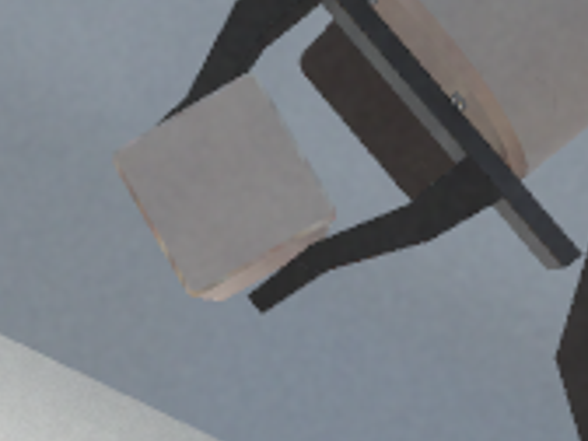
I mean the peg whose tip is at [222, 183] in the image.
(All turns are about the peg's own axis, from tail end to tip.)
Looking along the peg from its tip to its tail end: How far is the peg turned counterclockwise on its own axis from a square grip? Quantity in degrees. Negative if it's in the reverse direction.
-9
